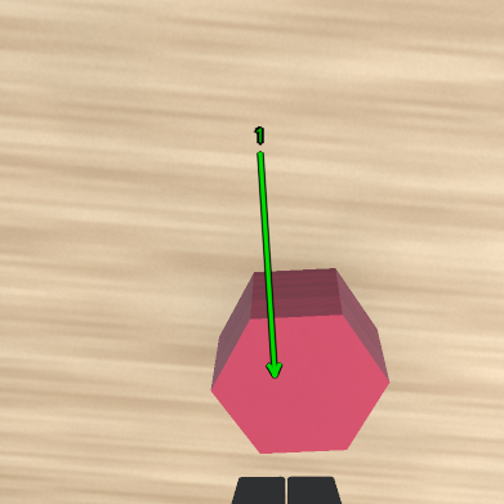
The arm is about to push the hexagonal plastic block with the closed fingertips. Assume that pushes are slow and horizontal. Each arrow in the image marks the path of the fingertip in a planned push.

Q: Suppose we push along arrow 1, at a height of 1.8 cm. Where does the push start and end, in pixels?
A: From (260, 153) to (274, 375)

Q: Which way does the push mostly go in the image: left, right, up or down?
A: down

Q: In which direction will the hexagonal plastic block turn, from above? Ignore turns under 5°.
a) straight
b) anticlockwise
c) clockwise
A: b
